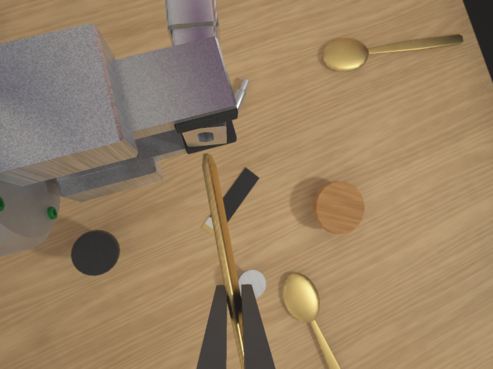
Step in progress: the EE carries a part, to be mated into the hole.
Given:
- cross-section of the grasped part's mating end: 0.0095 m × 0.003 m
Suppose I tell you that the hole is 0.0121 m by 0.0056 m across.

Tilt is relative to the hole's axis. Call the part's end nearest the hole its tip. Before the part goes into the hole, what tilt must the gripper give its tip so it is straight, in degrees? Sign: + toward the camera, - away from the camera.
-3°
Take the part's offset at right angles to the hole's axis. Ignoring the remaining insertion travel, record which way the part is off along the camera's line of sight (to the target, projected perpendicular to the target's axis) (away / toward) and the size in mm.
Toward, 4 mm
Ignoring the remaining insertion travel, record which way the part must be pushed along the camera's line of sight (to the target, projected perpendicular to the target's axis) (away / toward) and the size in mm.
Away, 4 mm
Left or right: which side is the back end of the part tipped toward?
Right
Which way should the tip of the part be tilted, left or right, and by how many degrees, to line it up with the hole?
Right, 5 degrees
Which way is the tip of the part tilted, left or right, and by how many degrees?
Left, 5 degrees
